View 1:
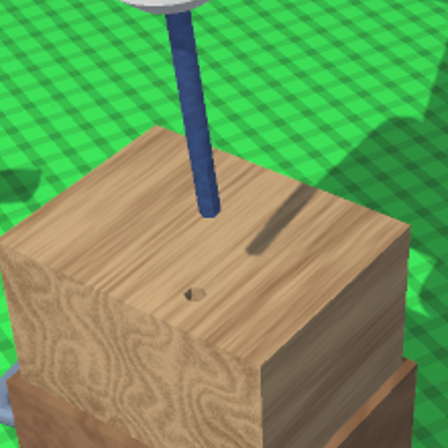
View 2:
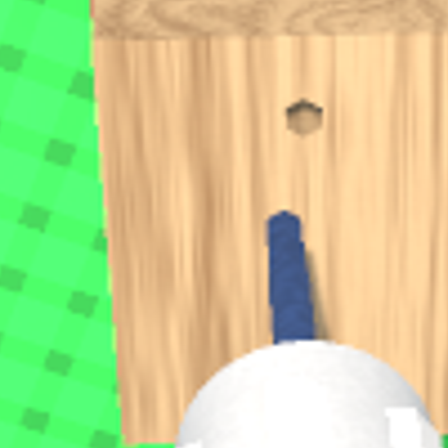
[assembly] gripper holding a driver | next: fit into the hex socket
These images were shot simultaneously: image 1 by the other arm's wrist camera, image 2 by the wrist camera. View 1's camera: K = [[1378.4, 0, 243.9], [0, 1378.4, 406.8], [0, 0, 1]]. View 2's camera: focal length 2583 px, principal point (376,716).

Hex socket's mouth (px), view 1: (195,294)
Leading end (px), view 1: (210,212)
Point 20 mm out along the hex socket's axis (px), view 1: (187,184)
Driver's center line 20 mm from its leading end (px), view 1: (191,97)
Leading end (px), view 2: (283,227)
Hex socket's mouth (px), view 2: (303,118)
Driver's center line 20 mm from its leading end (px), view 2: (294,335)
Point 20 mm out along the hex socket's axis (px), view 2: (310,234)
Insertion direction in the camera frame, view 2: [-0.05, -0.65, 0.76]
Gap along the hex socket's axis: 0.0148 m
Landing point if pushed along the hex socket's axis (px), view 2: (280,141)
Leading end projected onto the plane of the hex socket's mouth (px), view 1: (215,291)
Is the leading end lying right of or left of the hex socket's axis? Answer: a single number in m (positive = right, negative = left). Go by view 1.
+0.0030
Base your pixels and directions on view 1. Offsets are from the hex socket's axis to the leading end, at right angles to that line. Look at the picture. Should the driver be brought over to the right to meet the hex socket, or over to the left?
left
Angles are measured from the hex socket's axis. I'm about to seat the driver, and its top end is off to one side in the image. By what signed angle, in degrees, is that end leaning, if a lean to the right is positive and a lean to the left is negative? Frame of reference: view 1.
-5°
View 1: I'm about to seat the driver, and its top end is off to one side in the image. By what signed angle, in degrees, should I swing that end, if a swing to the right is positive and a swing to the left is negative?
5°
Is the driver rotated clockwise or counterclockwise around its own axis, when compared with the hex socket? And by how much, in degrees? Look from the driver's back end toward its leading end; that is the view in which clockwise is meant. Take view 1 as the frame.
Unclear from this view: probably between 18 degrees clockwise and 11 degrees counterclockwise. I'd look again from closer, or from another side.
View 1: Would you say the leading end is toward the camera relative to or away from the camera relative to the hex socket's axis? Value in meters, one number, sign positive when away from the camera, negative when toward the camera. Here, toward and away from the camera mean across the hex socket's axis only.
+0.0003
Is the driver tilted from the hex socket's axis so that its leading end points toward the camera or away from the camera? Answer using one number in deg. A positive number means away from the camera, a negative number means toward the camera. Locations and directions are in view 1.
+4
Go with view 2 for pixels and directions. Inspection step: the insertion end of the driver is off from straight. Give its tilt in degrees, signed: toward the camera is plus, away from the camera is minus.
-6°
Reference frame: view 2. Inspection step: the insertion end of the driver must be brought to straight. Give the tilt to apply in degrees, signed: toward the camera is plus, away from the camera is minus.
6°
